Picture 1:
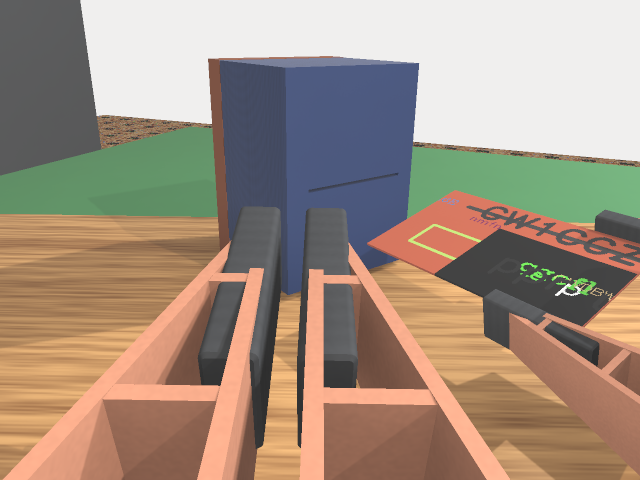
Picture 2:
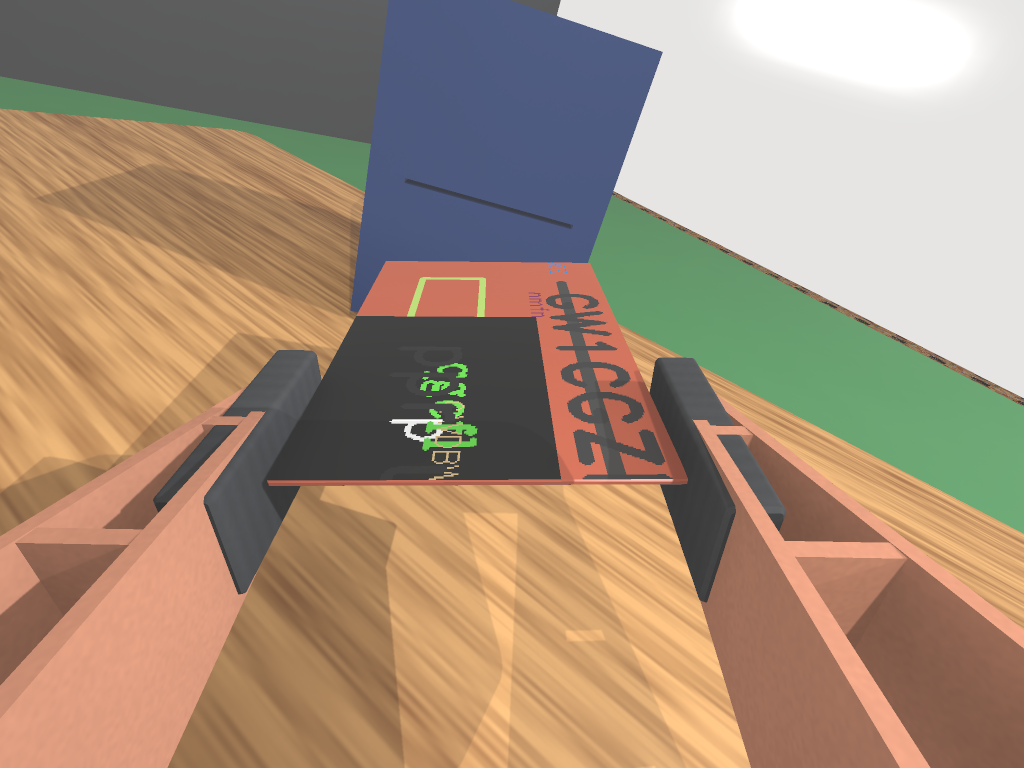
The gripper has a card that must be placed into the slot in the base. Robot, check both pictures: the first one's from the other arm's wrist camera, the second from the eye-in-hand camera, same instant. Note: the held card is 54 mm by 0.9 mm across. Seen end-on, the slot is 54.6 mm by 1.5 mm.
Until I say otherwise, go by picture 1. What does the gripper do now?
Roll the card 14.2° clockwise, as seen from its tail end. Shift the card 5 mm up in the image and 5 mm toward the camera. Then push it straight in.
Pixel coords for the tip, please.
[413, 215]
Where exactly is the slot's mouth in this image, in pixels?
[356, 182]
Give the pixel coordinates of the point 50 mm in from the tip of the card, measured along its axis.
[517, 253]
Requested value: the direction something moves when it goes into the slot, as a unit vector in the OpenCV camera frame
[-0.59, -0.31, 0.74]
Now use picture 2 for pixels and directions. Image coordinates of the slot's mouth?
[490, 204]
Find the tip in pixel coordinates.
[488, 263]
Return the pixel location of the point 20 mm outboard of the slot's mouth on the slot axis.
[488, 220]
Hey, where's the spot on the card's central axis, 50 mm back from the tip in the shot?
[485, 351]
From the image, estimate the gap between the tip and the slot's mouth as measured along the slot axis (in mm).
35 mm
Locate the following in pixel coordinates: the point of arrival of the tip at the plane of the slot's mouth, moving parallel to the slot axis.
[491, 227]
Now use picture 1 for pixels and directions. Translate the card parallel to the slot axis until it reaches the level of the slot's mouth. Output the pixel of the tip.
[359, 195]
